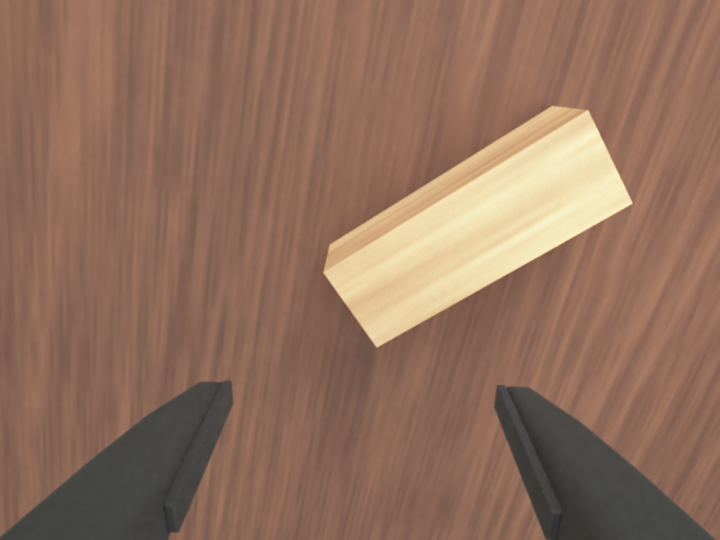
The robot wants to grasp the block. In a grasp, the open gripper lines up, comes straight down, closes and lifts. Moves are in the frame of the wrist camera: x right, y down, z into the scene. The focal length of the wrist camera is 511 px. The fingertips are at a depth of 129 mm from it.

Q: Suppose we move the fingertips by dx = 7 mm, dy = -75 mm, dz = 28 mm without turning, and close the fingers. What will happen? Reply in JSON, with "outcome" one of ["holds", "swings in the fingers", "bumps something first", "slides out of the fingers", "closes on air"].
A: {"outcome": "bumps something first"}

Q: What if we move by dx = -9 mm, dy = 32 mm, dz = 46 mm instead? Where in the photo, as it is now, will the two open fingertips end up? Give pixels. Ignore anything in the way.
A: [239, 451] and [431, 454]
